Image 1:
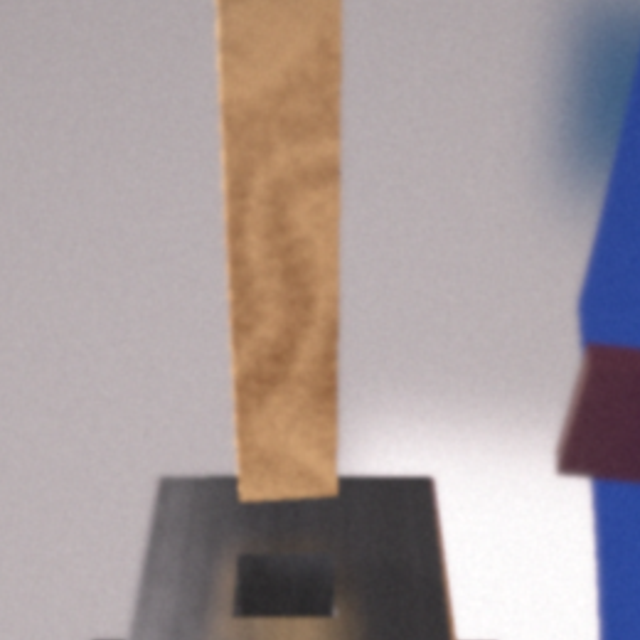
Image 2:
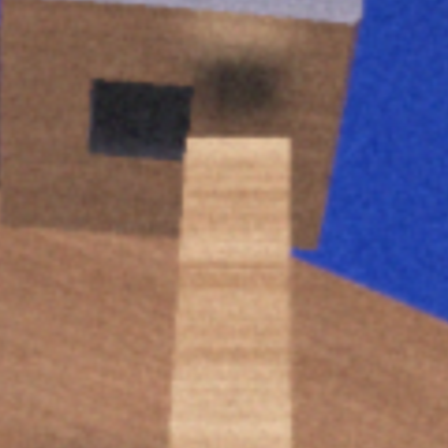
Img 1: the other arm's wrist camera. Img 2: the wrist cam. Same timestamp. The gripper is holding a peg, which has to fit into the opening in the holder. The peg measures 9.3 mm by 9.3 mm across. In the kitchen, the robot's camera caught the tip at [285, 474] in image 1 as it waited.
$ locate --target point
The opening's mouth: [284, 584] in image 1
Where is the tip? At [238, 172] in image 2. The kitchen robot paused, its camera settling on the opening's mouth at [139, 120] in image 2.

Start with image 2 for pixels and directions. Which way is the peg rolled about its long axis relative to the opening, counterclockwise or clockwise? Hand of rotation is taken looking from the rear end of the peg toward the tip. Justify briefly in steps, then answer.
Across its tip, its midline runs from [192, 172] to [283, 172]
Matched to the opening, that would run from [192, 168] to [283, 176]
So it's rolled about 6° counterclockwise
Answer: Counterclockwise
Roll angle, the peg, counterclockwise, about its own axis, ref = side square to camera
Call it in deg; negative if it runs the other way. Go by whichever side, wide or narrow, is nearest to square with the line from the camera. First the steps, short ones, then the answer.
Across its tip, its midline runs from [192, 172] to [283, 172]
Square to the camera, that would run from [192, 171] to [283, 173]
So it's rolled about 1° counterclockwise
Answer: 1
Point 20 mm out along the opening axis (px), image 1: [280, 405]
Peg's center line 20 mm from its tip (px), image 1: [281, 291]
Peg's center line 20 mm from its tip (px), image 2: [234, 328]
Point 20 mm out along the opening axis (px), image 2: [125, 267]
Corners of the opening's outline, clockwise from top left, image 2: [91, 78], [194, 86], [186, 162], [87, 154]
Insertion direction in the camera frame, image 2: [0.01, -0.83, 0.55]
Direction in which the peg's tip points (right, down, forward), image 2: [0.01, -0.83, 0.55]
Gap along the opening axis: 6.3 mm
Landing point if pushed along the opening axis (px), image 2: [239, 128]
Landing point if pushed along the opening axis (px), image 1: [286, 524]
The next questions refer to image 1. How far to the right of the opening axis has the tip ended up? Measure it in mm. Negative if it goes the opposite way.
0.3
